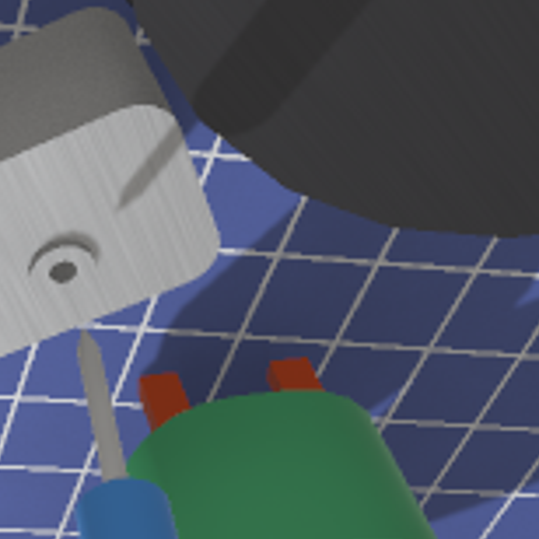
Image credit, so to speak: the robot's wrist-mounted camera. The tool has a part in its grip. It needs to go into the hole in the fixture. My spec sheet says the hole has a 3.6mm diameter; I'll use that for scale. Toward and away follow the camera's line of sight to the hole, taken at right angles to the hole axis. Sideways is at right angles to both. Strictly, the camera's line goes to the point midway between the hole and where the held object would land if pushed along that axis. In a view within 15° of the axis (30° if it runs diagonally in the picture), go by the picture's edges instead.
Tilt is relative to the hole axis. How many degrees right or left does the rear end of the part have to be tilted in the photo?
4.1° right.

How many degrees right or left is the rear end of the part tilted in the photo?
4.1° left.

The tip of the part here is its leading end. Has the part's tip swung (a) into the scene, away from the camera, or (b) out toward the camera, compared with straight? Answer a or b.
a

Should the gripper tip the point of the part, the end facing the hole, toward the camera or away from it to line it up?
Toward the camera
